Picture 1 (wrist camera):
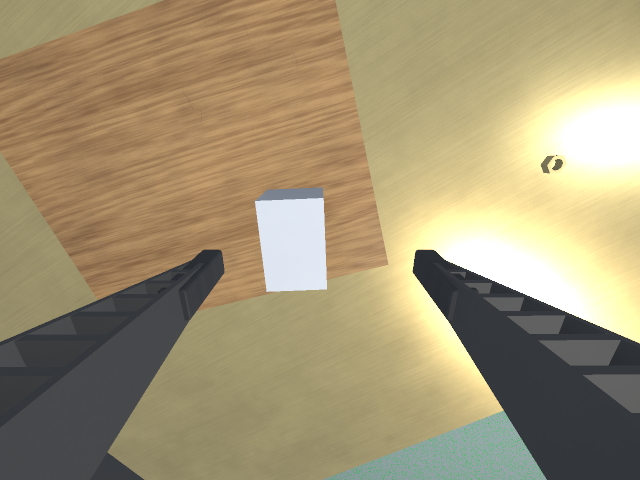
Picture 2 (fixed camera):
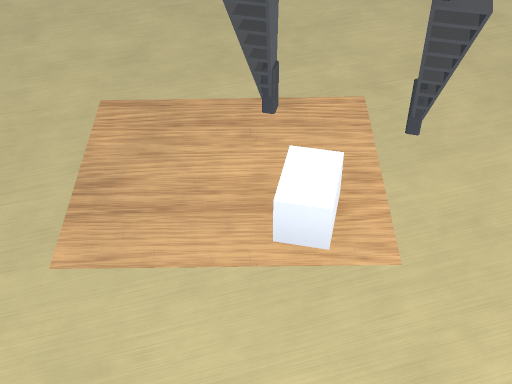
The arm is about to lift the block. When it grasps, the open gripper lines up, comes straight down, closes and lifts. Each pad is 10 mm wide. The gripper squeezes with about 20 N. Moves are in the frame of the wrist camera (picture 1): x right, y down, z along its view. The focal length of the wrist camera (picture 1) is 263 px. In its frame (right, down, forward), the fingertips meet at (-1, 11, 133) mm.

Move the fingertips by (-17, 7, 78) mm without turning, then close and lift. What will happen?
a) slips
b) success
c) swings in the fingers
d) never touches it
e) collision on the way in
b

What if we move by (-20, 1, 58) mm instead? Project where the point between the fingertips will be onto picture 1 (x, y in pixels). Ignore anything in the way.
(291, 256)

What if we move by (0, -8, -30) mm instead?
(318, 248)

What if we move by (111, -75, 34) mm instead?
(493, 138)

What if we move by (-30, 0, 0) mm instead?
(258, 261)
